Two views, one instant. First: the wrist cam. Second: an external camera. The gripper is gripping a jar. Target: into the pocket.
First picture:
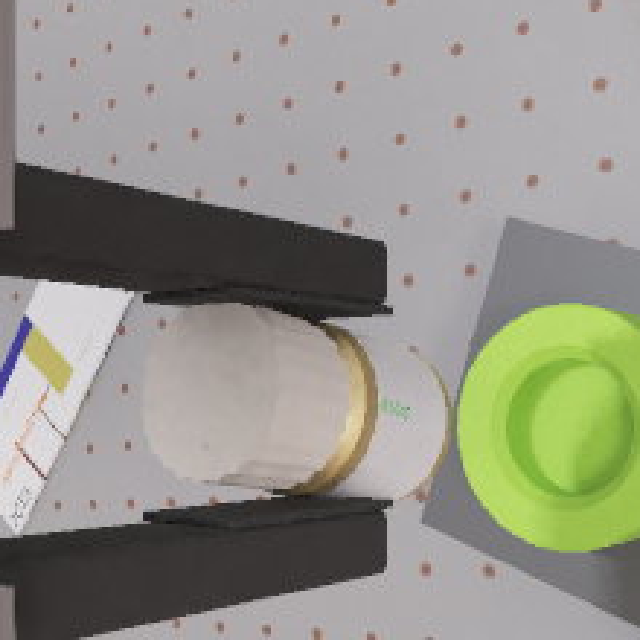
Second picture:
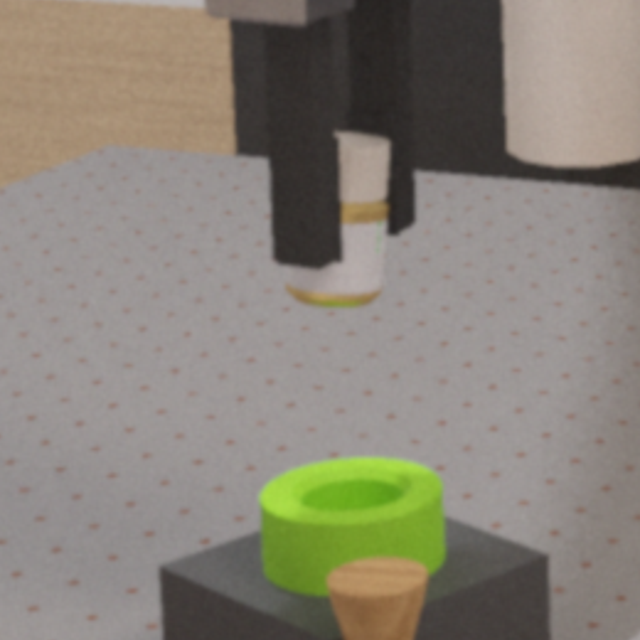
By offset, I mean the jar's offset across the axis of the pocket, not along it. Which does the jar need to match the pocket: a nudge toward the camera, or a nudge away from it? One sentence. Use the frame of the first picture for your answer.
It needs a nudge toward the camera.

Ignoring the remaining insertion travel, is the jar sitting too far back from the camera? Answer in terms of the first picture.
Yes.

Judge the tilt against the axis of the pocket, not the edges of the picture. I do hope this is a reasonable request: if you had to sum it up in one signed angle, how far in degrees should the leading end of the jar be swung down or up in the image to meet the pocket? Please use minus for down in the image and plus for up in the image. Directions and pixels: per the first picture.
+7°

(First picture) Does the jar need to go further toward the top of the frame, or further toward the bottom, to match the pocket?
Further toward the bottom

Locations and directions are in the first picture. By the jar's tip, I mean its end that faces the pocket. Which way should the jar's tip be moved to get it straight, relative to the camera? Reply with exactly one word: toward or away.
toward
